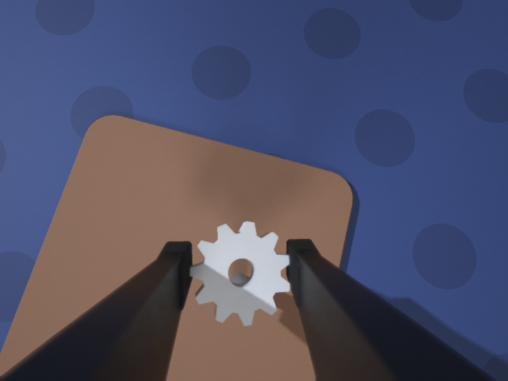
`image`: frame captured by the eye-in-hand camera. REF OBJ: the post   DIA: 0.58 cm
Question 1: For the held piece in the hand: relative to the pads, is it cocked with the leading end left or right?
left
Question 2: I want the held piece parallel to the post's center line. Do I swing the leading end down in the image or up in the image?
down
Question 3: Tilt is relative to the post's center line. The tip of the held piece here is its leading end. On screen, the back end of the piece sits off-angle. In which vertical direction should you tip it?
Up
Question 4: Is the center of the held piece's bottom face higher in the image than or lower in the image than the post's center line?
higher
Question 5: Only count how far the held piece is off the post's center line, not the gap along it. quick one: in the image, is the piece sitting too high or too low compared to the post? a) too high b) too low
a
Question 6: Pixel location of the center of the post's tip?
(238, 282)
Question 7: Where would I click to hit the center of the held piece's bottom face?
(238, 270)
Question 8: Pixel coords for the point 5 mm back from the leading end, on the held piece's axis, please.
(240, 271)
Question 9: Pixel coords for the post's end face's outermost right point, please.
(247, 282)
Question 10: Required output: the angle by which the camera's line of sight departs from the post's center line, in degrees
1°
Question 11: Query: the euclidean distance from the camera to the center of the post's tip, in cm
12.6 cm
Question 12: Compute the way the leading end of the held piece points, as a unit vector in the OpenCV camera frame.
[-0.15, 0.12, 0.98]
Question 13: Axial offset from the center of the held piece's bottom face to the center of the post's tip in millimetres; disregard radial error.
Unclear from nearly end-on: roughly 8 to 21 mm. A side view would help.
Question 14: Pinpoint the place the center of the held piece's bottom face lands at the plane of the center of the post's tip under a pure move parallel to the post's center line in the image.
(238, 270)
